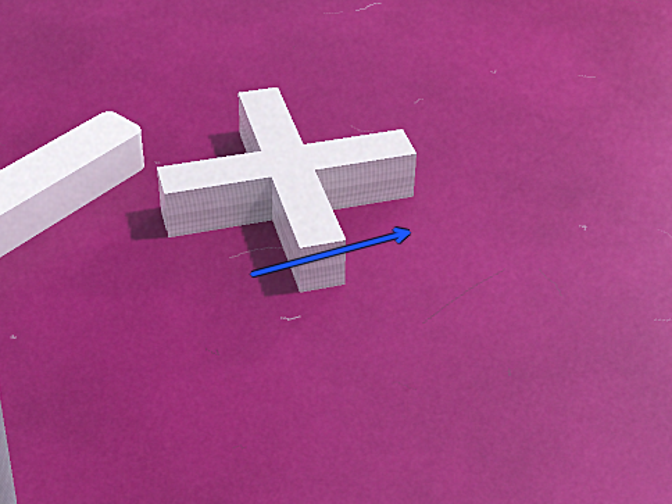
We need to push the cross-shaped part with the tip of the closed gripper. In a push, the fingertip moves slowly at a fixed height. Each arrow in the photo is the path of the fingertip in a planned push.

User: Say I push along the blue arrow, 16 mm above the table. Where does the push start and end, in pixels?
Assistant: From [252, 274] to [407, 232]

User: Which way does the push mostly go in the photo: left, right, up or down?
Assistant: right

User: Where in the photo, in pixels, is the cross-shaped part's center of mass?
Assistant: [287, 182]

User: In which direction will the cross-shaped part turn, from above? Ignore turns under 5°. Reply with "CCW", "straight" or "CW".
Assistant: CCW
